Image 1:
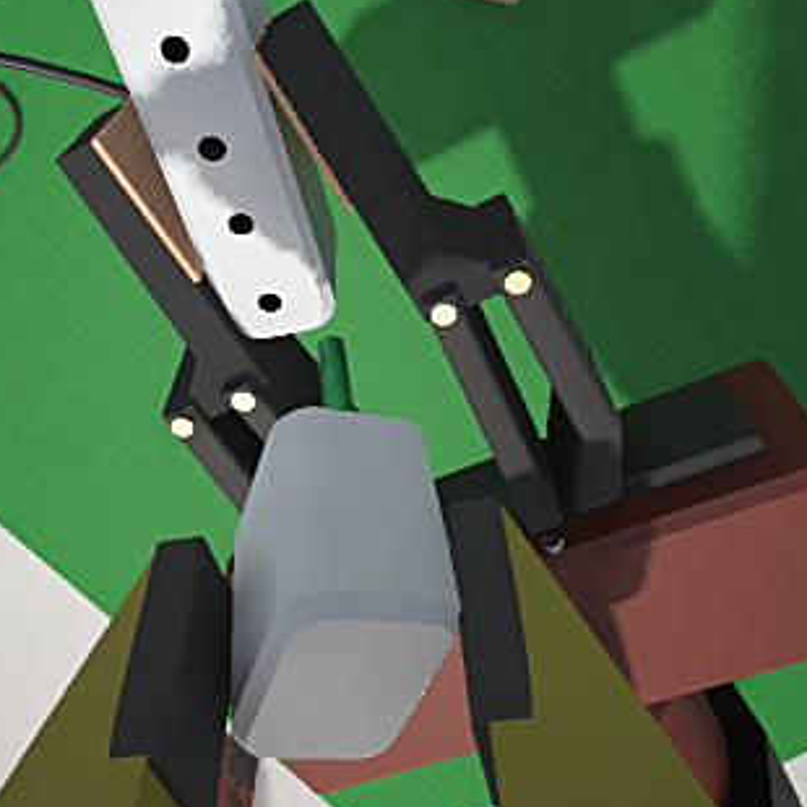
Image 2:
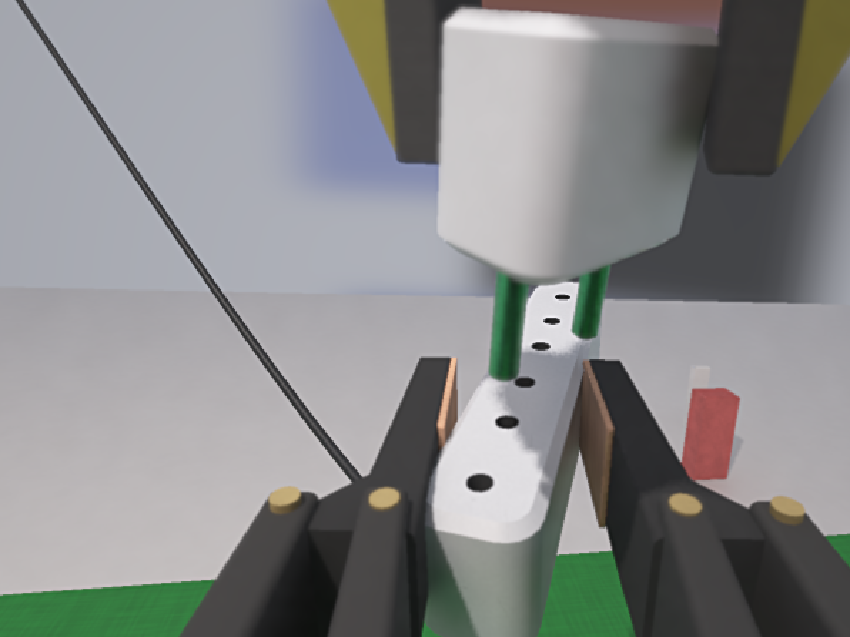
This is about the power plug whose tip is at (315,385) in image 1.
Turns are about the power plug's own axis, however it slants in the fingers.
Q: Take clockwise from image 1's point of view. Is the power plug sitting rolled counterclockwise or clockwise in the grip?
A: Clockwise
